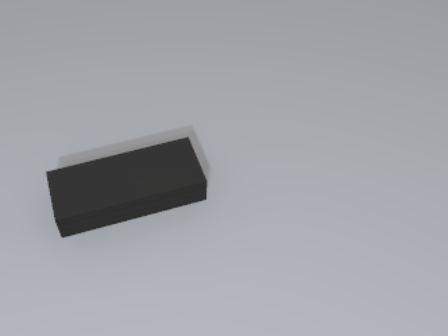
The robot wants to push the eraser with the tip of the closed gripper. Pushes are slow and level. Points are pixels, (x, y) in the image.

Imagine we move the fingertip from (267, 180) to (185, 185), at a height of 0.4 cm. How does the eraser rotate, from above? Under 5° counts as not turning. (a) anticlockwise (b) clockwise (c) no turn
c
